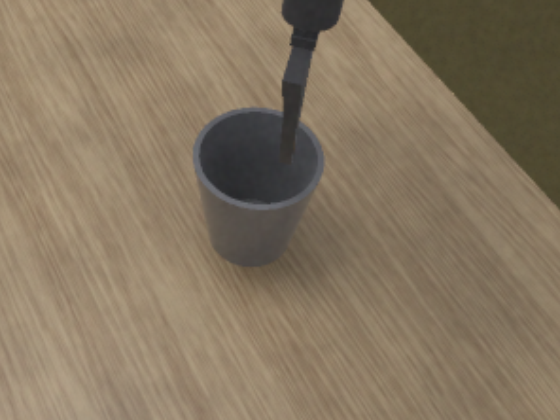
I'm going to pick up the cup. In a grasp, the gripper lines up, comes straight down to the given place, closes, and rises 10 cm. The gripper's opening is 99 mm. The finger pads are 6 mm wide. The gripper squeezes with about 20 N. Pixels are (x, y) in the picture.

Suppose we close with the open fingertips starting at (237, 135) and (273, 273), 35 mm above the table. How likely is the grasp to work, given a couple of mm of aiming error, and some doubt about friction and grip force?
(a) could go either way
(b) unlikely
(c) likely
c
